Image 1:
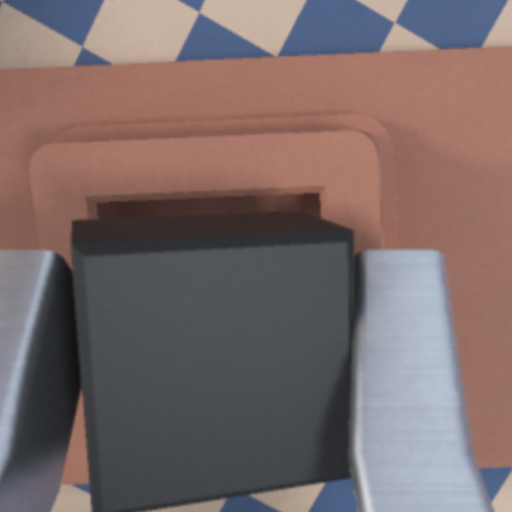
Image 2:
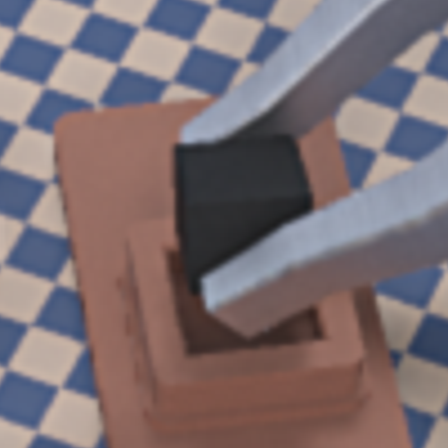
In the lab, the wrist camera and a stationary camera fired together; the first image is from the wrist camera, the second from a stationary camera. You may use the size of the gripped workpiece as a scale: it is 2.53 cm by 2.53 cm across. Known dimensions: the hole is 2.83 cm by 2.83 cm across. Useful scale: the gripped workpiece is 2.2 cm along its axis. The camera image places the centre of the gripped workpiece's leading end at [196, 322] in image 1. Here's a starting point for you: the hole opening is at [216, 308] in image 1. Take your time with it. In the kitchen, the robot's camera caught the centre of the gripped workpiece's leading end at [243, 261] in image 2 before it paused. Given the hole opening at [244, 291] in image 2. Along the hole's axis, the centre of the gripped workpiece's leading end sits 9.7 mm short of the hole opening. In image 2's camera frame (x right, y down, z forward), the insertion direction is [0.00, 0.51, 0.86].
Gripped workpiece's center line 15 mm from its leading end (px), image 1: [216, 355]
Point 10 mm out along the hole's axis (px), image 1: [197, 328]
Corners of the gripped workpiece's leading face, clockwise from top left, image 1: [82, 227], [292, 218], [297, 405], [97, 430]
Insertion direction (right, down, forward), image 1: [0.00, -0.20, 0.98]
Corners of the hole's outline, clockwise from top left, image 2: [166, 246], [300, 231], [324, 337], [187, 353]
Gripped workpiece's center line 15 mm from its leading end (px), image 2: [242, 195]
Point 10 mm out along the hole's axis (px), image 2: [246, 260]
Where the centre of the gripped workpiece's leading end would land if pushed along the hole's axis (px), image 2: [241, 292]
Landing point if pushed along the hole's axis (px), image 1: [215, 303]
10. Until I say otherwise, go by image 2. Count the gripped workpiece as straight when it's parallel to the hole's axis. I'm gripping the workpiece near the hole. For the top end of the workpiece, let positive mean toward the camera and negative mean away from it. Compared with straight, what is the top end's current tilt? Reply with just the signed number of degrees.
-21
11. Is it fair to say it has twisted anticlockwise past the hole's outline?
No
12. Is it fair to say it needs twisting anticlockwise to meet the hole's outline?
Yes
